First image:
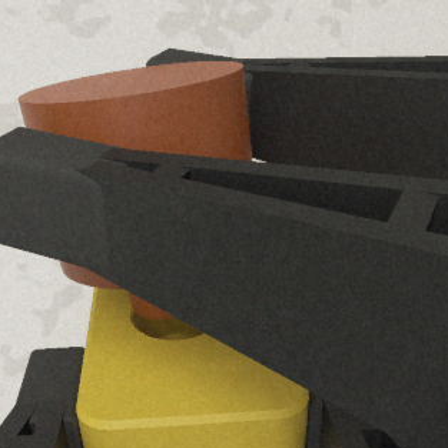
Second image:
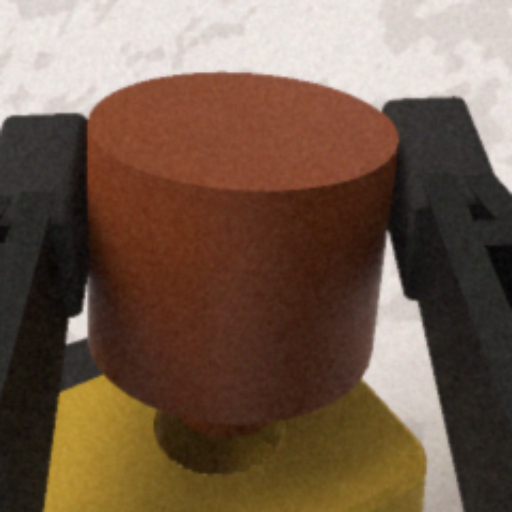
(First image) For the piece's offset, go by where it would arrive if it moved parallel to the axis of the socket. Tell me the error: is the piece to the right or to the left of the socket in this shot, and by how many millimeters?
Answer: To the left, 1 millimeter

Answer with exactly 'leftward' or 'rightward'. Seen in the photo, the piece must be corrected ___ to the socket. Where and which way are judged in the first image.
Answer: rightward

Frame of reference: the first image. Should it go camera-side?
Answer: Yes.

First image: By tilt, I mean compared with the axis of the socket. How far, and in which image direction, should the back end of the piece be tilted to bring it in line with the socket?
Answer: 5° to the right

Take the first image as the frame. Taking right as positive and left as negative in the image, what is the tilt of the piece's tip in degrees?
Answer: 5°

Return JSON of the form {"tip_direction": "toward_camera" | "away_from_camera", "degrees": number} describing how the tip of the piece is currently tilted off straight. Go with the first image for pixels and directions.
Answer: {"tip_direction": "toward_camera", "degrees": 9}

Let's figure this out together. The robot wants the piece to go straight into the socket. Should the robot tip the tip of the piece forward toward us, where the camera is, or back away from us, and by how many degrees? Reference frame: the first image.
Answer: Back away from us, 9 degrees.

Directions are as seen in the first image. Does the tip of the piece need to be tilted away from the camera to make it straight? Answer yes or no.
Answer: yes
